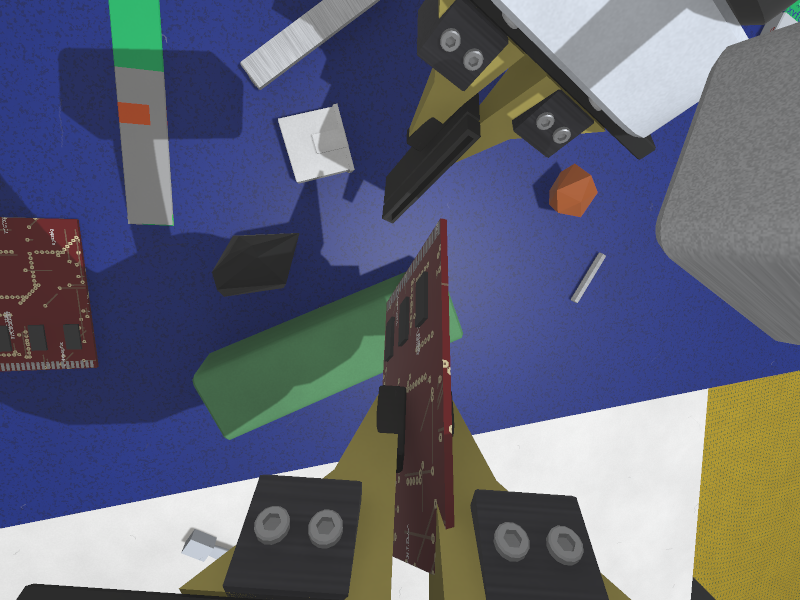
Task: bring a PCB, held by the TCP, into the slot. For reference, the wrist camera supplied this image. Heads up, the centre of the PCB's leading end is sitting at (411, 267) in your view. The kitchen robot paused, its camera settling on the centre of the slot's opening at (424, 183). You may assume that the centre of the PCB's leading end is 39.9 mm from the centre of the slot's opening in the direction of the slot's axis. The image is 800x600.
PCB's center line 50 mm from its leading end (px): (407, 457)
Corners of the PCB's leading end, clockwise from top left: (439, 218), (446, 220), (391, 302), (387, 301)
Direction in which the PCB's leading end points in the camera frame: [0.03, -0.89, 0.45]
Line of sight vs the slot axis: 46 degrees
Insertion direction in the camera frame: [0.06, -0.88, 0.48]
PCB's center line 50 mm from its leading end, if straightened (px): (400, 456)
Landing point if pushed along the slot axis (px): (417, 165)

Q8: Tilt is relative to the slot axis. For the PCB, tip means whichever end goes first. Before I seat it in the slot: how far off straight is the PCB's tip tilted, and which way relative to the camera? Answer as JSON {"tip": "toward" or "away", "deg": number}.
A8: {"tip": "toward", "deg": 2}

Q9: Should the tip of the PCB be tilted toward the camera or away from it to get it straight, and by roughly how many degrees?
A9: Away from the camera, 2°

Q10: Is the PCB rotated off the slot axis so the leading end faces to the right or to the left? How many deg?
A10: Left, 2 degrees

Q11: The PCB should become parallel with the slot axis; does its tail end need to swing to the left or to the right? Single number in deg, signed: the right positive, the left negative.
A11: -2

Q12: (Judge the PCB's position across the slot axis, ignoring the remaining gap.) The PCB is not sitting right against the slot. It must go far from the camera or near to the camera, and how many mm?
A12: Far from the camera, by 8.2 mm.

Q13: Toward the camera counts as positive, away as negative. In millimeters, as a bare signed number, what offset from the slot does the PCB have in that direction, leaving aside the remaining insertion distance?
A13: 8.2

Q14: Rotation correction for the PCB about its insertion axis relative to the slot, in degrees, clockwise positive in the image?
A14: +15

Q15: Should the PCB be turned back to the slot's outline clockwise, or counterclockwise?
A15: clockwise

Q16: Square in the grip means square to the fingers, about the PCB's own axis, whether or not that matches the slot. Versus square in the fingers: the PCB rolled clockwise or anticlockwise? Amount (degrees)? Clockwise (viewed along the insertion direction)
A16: Clockwise, 15 degrees
